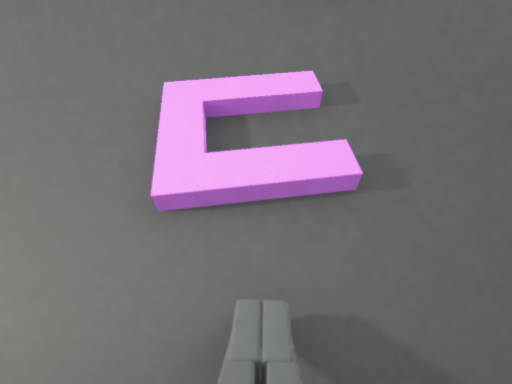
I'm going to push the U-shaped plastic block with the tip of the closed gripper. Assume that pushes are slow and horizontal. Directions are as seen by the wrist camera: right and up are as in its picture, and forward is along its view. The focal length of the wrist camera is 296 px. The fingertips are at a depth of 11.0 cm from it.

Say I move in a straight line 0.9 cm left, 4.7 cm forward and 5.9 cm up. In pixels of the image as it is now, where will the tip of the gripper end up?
(242, 166)

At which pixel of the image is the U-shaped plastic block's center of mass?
(236, 130)

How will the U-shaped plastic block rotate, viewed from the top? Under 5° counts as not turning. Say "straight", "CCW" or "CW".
straight

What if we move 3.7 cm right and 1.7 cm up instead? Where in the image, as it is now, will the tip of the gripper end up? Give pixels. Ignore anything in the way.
(361, 267)

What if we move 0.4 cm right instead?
(271, 312)

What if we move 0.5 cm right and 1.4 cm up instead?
(276, 274)
